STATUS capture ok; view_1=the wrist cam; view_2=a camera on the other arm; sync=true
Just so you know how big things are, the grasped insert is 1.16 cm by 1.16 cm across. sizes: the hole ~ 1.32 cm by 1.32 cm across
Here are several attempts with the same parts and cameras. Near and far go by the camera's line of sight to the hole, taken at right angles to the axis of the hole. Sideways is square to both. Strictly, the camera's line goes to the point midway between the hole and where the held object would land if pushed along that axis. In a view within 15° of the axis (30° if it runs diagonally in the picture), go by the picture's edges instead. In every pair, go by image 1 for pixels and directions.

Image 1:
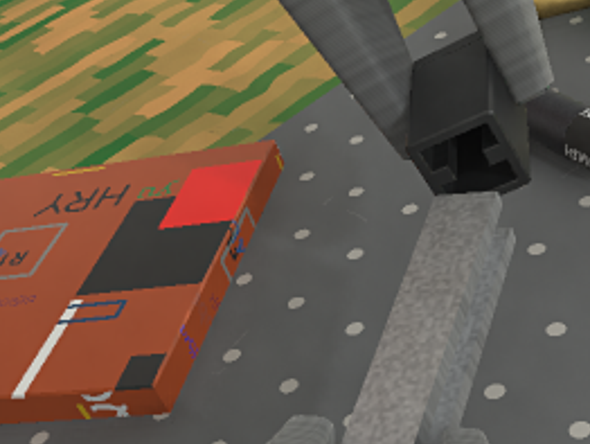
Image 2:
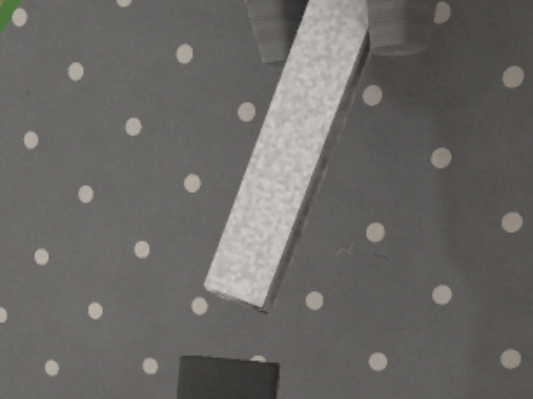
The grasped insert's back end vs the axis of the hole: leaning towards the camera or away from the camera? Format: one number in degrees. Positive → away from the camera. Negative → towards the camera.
+7
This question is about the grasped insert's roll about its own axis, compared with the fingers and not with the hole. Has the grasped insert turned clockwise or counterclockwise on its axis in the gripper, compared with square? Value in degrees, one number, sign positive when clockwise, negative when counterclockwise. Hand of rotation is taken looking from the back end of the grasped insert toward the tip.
-23
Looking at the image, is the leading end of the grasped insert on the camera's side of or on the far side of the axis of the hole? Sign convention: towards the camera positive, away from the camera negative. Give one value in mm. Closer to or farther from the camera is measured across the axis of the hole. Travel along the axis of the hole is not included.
-3
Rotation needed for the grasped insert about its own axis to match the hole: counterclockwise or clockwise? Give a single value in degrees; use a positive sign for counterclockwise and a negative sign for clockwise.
+9
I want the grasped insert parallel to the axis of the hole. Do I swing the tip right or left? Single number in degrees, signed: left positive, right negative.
+14
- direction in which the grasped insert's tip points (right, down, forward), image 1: [0.27, -0.82, 0.50]

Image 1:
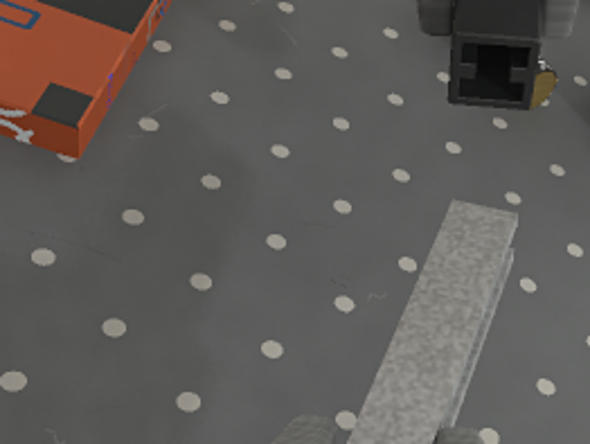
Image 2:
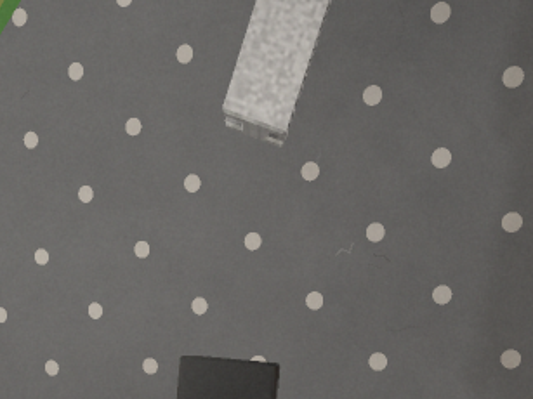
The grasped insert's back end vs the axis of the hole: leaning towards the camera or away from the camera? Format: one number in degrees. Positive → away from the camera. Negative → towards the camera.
-4
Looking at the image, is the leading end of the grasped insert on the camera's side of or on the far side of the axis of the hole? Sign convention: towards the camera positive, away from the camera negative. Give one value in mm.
0
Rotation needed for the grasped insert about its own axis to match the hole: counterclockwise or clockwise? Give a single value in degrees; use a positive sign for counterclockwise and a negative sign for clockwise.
-3
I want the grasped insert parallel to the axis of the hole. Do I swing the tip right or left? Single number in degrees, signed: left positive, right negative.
+14
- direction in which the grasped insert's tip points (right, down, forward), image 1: [0.30, -0.78, 0.55]

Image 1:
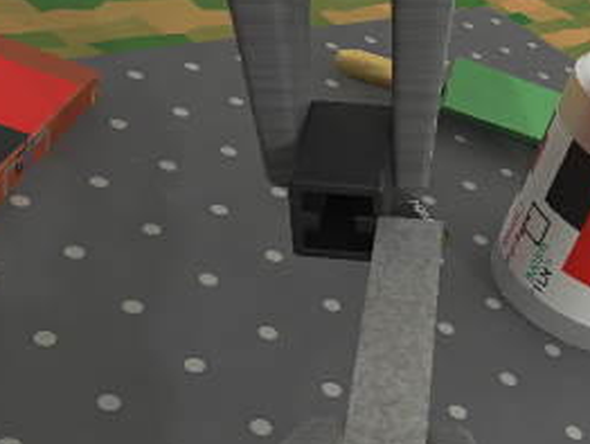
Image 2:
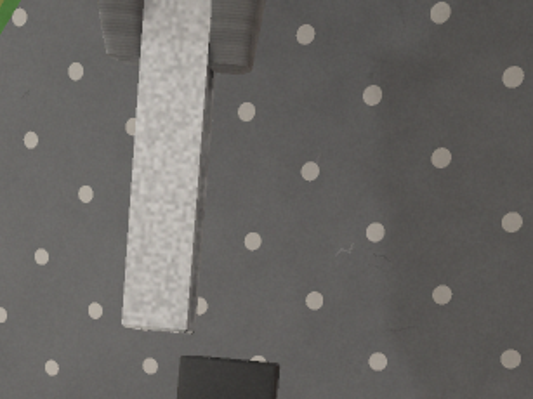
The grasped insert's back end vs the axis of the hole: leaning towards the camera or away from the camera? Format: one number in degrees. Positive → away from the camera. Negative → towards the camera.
0
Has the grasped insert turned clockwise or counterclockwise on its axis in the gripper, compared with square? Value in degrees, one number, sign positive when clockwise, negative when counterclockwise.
0
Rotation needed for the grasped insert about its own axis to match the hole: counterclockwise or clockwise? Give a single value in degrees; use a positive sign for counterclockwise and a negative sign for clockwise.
0
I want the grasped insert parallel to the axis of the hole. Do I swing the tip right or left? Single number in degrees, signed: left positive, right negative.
0
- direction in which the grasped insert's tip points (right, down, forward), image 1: [0.05, -0.75, 0.66]

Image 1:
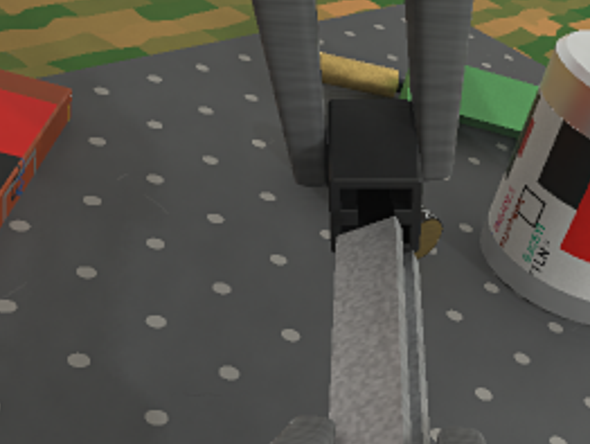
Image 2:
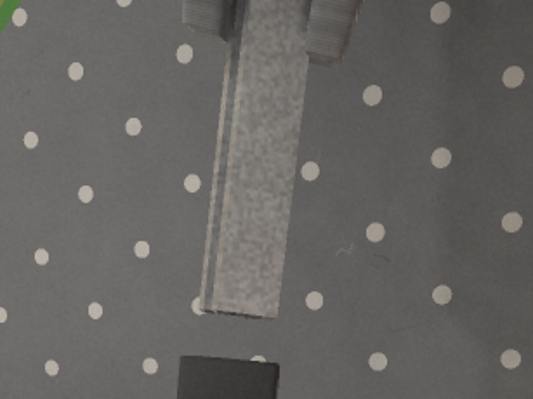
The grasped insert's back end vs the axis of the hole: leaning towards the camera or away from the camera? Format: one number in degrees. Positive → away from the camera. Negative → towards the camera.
-2
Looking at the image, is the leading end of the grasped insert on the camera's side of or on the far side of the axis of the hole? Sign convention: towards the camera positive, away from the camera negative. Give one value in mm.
-1
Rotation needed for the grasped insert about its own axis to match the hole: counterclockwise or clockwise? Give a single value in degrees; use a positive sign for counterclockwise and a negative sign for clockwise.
-24
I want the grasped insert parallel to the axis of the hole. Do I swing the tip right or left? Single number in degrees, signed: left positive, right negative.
+2
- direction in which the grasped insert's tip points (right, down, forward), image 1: [-0.05, -0.73, 0.69]

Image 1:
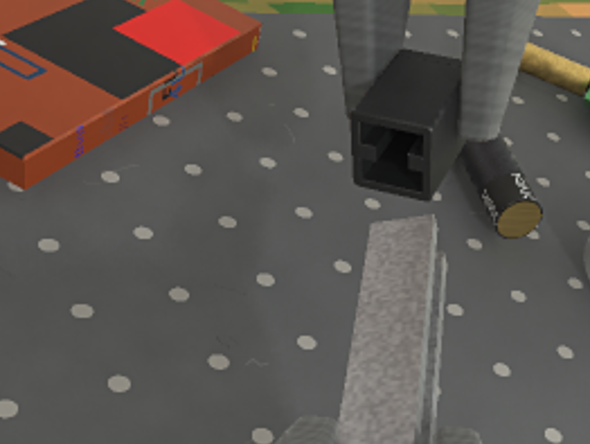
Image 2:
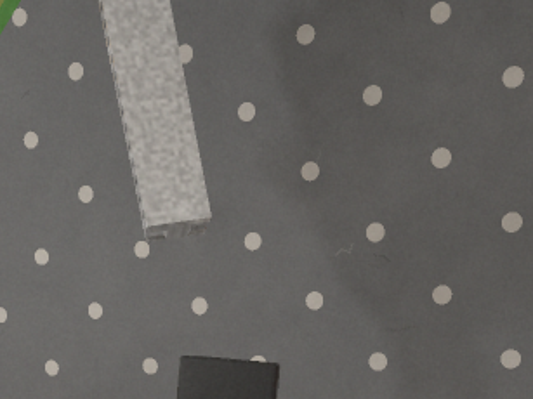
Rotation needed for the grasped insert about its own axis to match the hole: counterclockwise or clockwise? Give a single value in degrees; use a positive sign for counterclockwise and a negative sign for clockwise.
-13
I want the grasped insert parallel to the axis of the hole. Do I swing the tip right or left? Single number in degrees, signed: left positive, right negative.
-14
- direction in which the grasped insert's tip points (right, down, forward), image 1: [0.05, -0.75, 0.66]

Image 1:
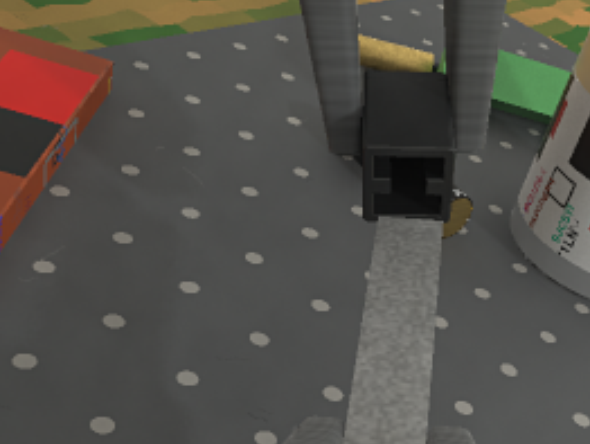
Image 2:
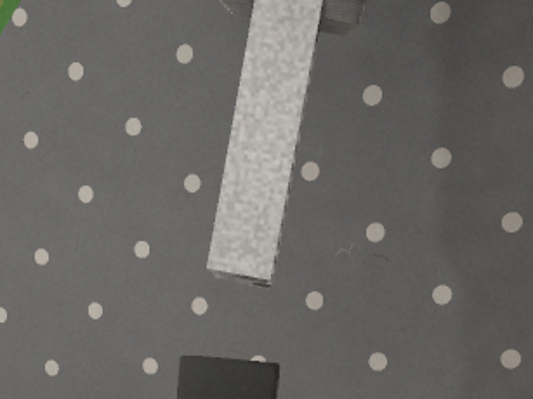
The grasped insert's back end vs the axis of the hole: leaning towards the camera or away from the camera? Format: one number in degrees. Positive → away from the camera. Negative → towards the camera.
0
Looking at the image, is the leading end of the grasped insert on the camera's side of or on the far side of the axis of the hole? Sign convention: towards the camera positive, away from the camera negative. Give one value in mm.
-2
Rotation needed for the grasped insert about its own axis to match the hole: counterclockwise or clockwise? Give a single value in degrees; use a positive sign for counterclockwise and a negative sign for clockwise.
0
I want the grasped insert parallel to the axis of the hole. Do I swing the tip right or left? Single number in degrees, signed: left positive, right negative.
+6
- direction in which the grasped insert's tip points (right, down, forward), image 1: [0.05, -0.75, 0.66]
